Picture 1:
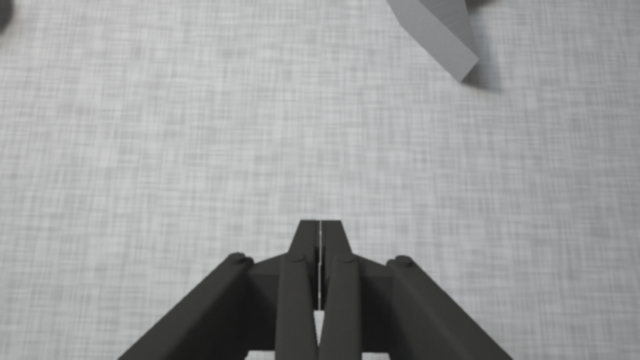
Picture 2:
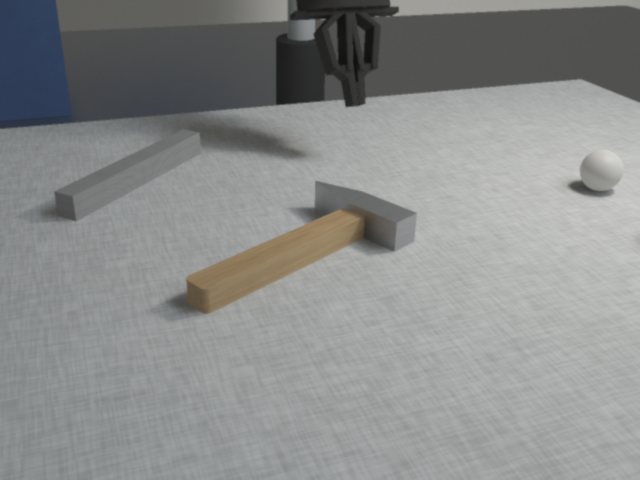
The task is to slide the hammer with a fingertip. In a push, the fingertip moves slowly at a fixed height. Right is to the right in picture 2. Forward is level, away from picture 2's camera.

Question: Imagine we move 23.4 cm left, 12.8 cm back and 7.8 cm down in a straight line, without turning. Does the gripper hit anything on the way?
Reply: Yes
